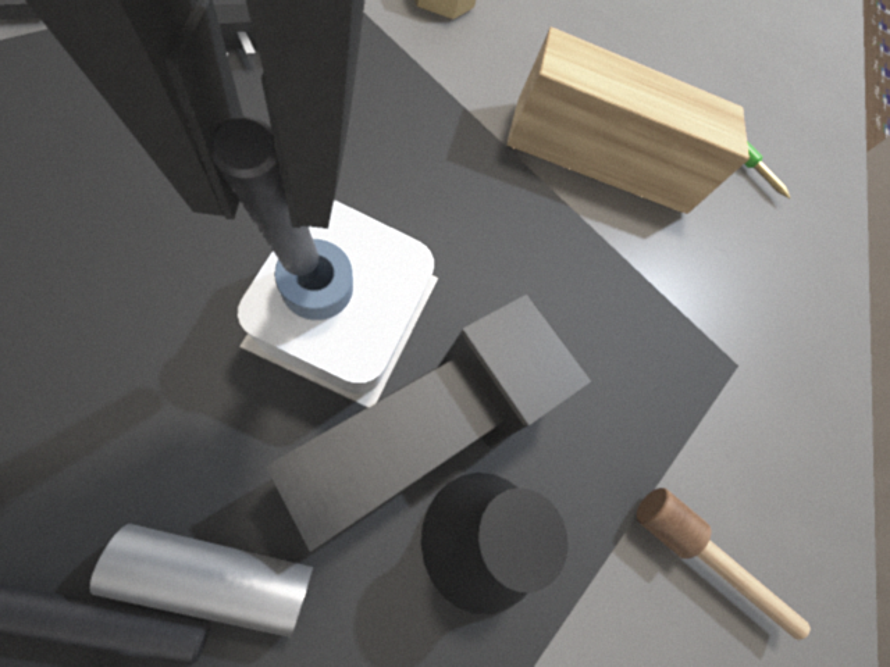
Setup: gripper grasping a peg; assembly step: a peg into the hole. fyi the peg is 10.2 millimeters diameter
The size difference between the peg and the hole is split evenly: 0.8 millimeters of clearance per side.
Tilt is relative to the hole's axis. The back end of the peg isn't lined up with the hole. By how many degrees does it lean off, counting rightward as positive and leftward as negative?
-2.8°

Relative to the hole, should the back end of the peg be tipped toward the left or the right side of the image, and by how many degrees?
Toward the right side, 2.8 degrees

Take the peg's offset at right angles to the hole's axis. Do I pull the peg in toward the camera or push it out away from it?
Pull it in toward the camera, 1 mm.

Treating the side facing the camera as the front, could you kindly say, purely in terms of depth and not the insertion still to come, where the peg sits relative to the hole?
Behind it

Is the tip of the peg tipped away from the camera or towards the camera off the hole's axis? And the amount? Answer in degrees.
6.6° away
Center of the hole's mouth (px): (314,272)
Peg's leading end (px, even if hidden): (300,258)
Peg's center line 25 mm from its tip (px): (283,225)
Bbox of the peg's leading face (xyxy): [284, 244, 315, 273]
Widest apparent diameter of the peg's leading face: 32 px
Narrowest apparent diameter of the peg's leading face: 29 px
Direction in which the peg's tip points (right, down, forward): [-0.16, 0.15, 0.98]
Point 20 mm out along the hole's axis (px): (306,242)
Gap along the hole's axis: 9 mm
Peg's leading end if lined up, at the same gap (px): (311,260)
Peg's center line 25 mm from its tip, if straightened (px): (286,212)
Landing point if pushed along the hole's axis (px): (303,271)
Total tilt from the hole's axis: 7.2°
